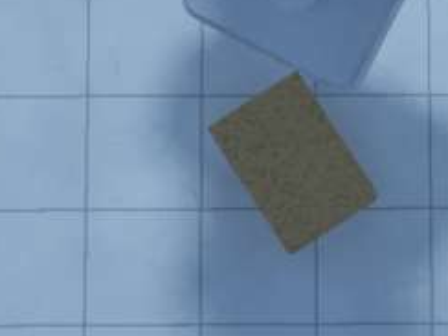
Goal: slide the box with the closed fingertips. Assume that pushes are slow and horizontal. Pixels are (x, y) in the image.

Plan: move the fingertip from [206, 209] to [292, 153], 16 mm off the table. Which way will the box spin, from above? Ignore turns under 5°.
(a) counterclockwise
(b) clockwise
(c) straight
b
